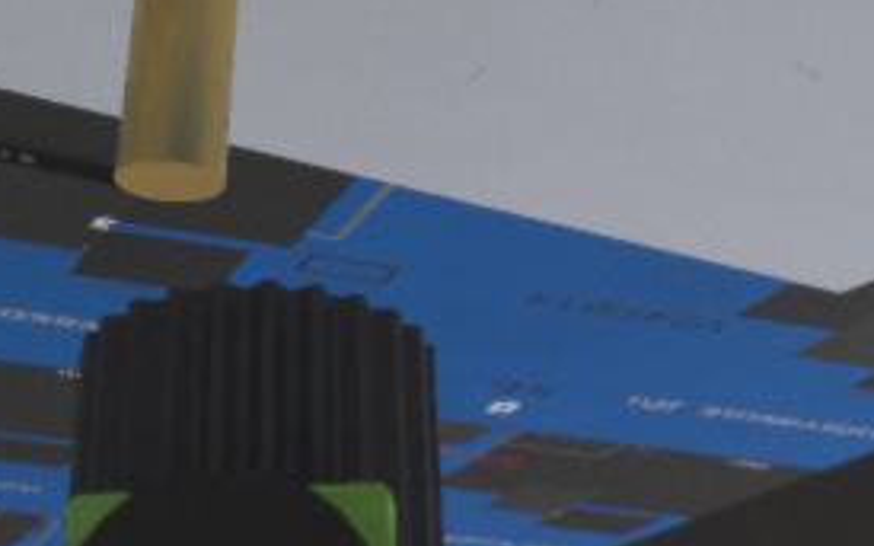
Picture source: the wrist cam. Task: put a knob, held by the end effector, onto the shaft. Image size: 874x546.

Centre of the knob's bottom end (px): (257, 360)
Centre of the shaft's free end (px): (169, 181)
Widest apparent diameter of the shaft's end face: 110 px
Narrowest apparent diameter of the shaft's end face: 40 px
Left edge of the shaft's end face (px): (114, 177)
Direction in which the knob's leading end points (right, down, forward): [0.01, -0.79, 0.62]
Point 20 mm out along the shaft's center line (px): (142, 476)
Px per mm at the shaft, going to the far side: 5.2
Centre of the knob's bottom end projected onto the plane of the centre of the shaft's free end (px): (269, 176)
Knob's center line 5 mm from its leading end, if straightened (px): (252, 438)
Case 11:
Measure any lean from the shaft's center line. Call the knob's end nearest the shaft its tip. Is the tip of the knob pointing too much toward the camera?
No
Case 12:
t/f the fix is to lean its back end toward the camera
false
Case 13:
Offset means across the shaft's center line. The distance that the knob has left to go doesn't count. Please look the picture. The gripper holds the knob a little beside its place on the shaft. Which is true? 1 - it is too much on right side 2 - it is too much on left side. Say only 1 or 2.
1
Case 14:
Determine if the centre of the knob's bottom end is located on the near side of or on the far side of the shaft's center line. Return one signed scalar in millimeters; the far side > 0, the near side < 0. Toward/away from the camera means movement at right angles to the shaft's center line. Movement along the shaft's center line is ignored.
-2.4
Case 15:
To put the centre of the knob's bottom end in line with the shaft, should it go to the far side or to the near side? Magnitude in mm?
2.4 mm to the far side
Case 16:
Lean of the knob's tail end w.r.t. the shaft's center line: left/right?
Right
